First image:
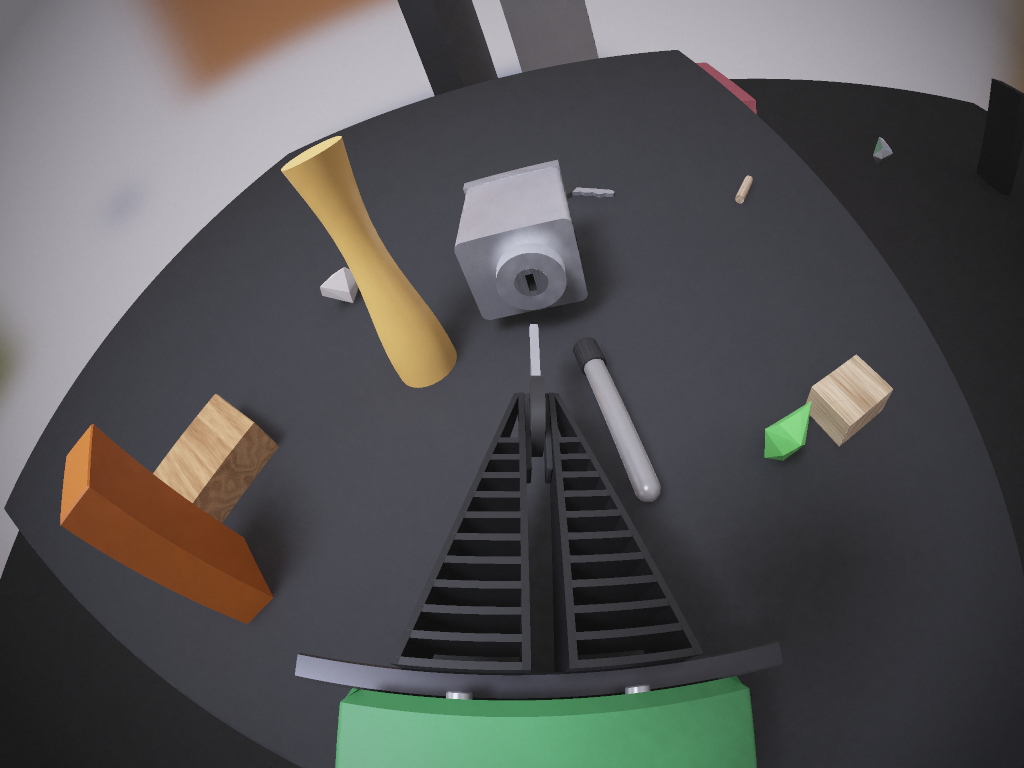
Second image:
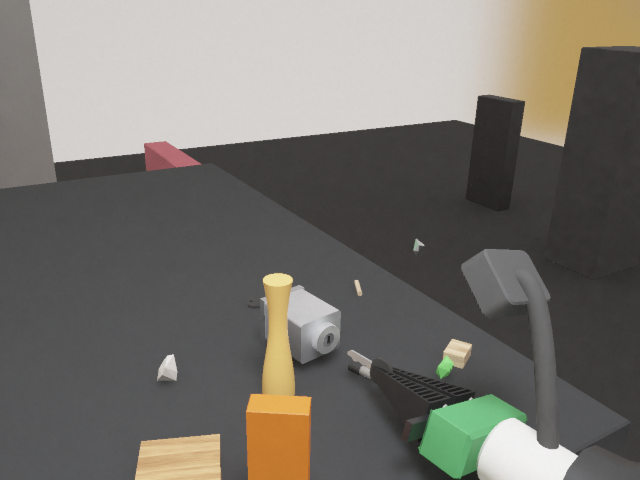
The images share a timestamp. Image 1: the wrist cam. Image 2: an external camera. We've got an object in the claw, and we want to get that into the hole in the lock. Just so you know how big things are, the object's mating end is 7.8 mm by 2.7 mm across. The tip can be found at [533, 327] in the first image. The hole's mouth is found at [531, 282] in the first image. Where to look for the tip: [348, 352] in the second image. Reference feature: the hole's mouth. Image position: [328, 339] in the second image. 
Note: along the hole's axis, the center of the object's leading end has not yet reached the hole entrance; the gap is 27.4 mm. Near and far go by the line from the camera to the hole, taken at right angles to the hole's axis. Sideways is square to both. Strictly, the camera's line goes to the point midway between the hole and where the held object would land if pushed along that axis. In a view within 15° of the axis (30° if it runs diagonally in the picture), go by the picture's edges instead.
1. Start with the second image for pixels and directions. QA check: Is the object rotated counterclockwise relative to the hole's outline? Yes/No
No
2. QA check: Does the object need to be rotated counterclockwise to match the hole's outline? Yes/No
Yes
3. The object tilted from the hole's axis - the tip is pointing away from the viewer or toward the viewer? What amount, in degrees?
Away, 1.5 degrees
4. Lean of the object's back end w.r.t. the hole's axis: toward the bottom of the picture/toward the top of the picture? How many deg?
Up, 1.6 degrees
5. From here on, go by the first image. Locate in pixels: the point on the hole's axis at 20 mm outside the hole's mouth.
[532, 314]
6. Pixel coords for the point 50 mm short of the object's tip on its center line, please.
[537, 442]
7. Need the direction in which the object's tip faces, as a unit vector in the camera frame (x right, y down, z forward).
[0.01, -0.72, 0.69]
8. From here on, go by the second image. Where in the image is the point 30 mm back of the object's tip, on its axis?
[372, 366]
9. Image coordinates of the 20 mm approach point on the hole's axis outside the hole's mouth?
[342, 349]
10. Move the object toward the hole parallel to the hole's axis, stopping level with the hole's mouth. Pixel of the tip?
[328, 339]
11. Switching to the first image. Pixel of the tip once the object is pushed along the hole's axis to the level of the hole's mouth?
[531, 282]
